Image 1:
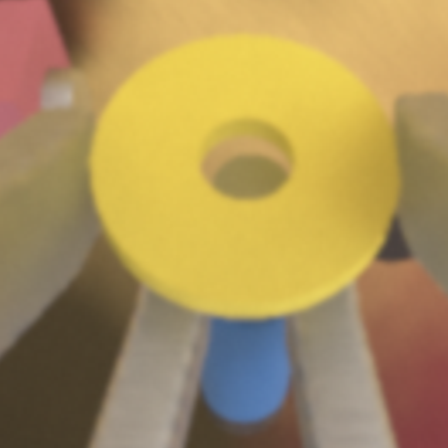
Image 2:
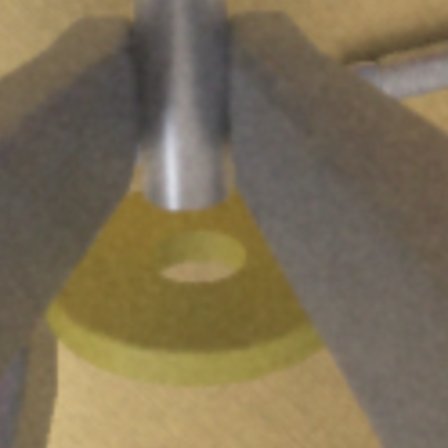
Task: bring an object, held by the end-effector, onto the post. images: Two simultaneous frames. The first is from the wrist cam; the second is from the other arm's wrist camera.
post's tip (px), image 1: x=251, y=189
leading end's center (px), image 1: x=245, y=175
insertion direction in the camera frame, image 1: [-0.02, 0.51, 0.86]
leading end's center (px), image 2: x=197, y=255
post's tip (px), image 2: x=188, y=189
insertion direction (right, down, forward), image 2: [-0.04, -0.96, -0.29]
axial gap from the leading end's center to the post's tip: 7.8 mm
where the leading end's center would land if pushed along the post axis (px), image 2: x=195, y=196
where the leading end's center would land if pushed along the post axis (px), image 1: x=244, y=202

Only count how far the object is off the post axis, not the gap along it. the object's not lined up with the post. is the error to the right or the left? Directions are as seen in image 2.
to the right

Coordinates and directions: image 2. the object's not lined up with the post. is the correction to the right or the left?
to the left

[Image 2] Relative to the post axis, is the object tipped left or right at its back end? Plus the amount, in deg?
left, 1°

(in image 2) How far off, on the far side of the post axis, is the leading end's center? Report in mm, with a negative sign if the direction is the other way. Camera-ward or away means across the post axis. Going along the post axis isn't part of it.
-2.0

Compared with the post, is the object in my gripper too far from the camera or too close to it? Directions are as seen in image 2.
It's too close to the camera.

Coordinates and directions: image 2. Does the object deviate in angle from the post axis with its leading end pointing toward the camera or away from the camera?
toward

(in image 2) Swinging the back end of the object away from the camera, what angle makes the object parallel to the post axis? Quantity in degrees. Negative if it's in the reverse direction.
-3
